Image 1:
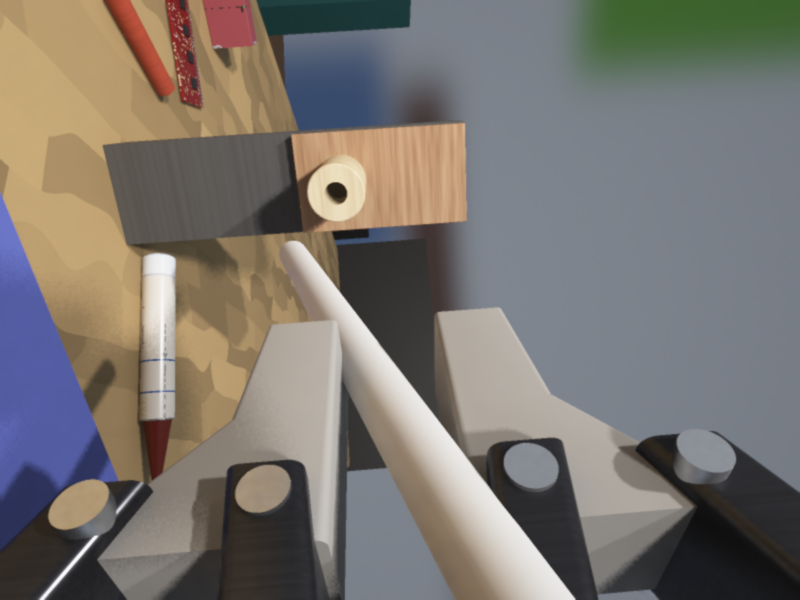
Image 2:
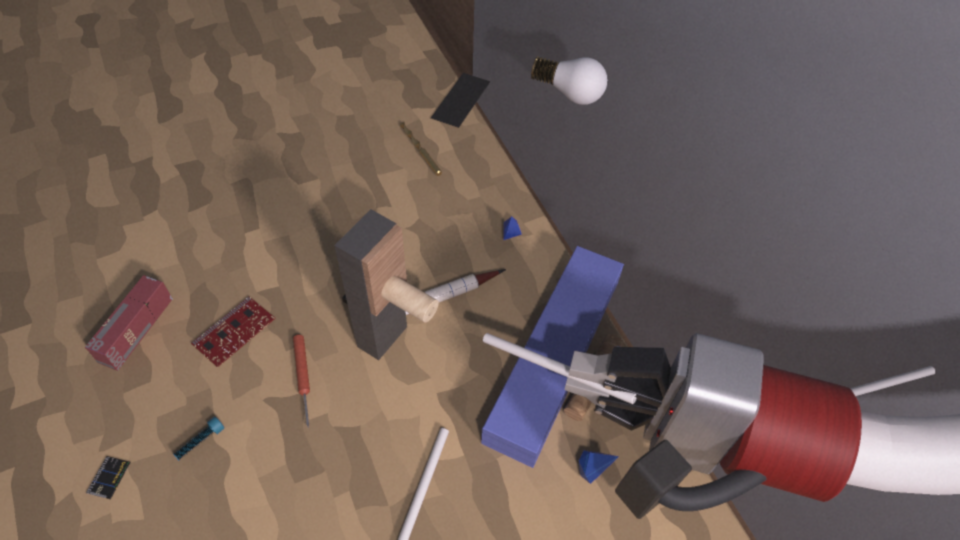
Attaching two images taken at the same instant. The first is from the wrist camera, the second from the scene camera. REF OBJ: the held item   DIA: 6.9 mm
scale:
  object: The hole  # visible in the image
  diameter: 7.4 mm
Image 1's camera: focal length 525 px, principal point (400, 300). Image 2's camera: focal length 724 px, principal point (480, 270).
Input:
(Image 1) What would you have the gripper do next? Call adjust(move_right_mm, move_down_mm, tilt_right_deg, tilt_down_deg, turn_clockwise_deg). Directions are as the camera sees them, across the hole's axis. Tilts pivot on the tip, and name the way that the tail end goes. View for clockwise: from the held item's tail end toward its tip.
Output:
adjust(8.7, -9.3, -16, 1, 0)
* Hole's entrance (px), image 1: (336, 193)
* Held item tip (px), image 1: (293, 254)
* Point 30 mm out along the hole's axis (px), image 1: (329, 209)
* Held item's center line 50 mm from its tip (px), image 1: (334, 320)
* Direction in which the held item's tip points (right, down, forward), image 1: [-0.32, -0.30, 0.90]
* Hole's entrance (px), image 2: (431, 311)
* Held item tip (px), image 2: (486, 337)
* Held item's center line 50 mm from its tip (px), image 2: (545, 362)
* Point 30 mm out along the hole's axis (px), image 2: (465, 331)
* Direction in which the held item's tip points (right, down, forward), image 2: [-0.81, -0.29, 0.51]
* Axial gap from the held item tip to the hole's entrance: 42 mm
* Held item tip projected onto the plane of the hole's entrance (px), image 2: (438, 309)
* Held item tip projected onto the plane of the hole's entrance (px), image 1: (310, 222)
